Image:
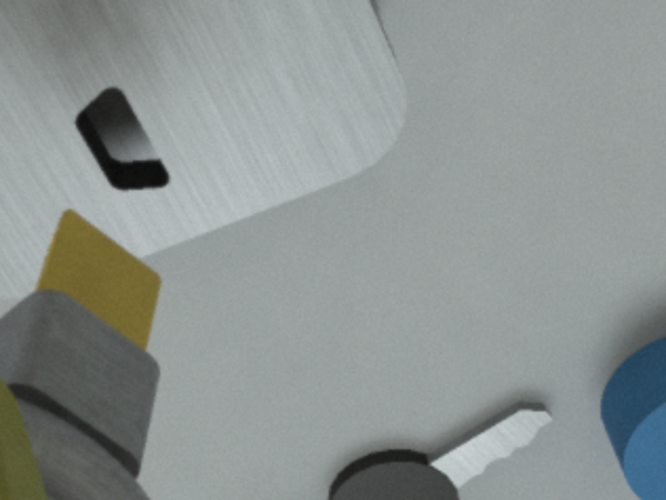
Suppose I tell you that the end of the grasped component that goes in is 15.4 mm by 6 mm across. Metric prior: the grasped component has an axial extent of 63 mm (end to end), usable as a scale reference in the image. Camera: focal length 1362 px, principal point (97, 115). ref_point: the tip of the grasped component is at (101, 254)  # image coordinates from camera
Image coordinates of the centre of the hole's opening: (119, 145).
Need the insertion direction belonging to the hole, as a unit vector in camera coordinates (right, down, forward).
[0.02, -0.52, 0.85]
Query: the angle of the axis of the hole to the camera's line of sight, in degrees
33°
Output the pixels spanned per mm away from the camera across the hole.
6.3
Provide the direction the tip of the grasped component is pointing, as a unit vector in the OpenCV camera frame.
[0.19, -0.58, 0.79]
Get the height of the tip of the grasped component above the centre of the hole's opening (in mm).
20.3 mm
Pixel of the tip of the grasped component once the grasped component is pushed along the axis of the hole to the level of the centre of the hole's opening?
(104, 162)
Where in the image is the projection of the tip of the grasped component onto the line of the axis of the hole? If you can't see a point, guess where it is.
(118, 235)
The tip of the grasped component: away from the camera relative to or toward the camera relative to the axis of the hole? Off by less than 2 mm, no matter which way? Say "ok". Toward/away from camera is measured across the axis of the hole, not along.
away
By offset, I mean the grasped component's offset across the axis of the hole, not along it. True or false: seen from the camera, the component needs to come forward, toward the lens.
True
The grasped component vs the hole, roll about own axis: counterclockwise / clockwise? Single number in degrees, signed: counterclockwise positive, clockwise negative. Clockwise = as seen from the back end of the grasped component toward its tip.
24
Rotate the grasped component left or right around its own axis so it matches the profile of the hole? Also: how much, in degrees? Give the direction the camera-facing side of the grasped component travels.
right, 24°
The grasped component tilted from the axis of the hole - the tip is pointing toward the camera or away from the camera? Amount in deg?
toward, 5°
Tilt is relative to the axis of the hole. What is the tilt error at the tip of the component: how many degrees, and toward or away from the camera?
5° toward the camera
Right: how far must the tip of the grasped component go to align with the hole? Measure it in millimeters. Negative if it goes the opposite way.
2.1
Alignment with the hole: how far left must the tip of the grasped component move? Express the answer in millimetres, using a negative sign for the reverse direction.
-2.1
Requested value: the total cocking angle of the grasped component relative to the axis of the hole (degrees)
11°
